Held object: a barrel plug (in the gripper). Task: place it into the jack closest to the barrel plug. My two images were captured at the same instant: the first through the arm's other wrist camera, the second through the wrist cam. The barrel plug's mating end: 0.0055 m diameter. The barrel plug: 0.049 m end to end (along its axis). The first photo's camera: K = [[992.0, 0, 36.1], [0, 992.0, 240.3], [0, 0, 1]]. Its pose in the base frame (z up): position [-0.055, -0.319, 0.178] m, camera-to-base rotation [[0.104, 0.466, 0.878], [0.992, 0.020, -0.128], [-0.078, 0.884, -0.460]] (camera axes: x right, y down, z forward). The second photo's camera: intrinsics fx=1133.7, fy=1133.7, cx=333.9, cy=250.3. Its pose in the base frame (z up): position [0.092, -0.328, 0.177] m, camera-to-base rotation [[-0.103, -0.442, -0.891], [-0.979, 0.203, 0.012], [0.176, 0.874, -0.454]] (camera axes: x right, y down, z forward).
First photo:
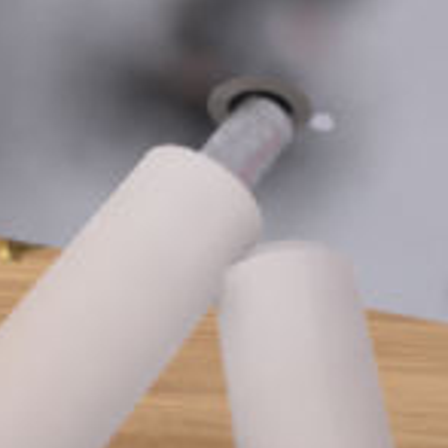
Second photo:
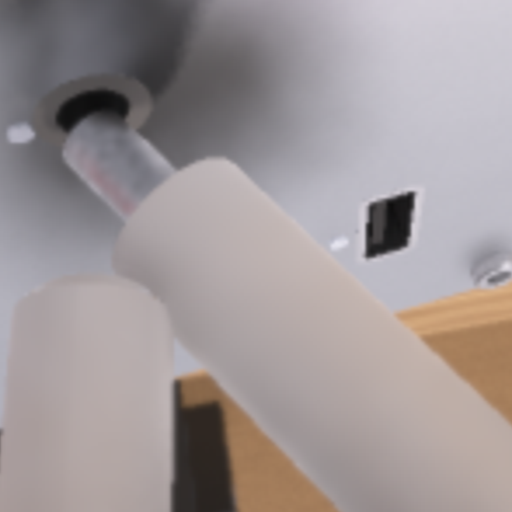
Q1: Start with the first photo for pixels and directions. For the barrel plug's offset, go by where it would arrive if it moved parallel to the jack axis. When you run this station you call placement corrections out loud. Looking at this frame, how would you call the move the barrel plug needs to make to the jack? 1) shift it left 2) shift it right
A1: 1
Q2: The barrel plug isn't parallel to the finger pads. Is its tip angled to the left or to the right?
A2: right
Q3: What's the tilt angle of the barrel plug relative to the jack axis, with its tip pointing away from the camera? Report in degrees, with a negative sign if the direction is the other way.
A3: +3
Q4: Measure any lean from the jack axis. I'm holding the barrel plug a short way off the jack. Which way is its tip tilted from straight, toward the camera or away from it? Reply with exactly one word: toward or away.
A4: away
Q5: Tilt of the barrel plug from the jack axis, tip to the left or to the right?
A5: right
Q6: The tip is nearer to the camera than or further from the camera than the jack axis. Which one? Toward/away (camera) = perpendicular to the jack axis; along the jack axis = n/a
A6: nearer
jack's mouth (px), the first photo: (259, 109)
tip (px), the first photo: (270, 114)
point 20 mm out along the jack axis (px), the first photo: (232, 307)
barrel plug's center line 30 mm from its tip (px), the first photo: (68, 364)
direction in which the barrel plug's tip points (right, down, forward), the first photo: [0.61, -0.70, 0.37]
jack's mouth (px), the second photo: (93, 112)
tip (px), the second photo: (85, 131)
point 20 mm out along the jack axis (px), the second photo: (154, 339)
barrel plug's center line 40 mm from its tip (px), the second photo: (458, 500)
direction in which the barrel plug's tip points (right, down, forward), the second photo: [-0.69, -0.64, 0.33]
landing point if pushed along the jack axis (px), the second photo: (83, 121)
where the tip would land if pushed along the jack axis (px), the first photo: (271, 105)
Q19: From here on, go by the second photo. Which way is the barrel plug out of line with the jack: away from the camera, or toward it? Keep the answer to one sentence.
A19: It is out of line away from the camera.
